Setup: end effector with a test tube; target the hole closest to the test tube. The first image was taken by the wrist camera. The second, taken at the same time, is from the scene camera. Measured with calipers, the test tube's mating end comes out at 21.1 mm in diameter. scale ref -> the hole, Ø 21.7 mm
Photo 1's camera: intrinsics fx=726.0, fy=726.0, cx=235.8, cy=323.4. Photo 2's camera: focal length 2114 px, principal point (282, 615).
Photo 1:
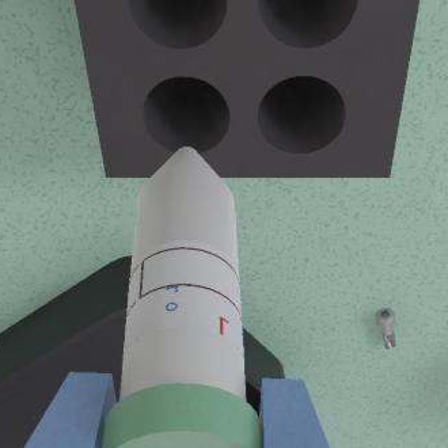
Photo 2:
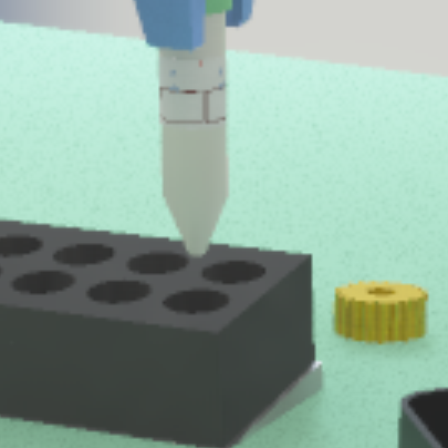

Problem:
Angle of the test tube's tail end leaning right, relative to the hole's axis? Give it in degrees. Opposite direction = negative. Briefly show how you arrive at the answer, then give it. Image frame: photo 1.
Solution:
Tip at (186, 156)
50 mm back along its center line: (184, 312)
If it were straight, that would be at (169, 311)
The difference has a component of 15.5 px right
At about 5.37 px/mm, that's 15.5 / 5.37 = 2.9 mm
Its tail end leans asin(2.9 / 50) = 3° that way, so its tip points left
So: 3
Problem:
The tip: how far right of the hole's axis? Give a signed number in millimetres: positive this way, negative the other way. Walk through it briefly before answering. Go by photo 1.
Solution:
Tip at (186, 156), hole at (186, 117)
Gap along the axis ≈ 15.9 mm
Pushed straight in, it lands at (190, 119)
Its miss has a component of 4.8 px right
Scale that way ≈ 4.05 px/mm
Offset = 4.8 / 4.05 = 1.2 mm
So: 1.2
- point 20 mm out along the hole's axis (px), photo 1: (180, 164)
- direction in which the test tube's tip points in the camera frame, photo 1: [-0.04, -0.74, 0.67]
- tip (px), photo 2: (197, 253)
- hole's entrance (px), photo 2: (196, 301)
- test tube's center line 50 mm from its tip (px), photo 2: (193, 95)
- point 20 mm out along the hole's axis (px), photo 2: (193, 241)
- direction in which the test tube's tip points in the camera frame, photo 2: [0.01, 0.90, 0.44]
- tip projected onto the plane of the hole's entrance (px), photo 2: (199, 300)
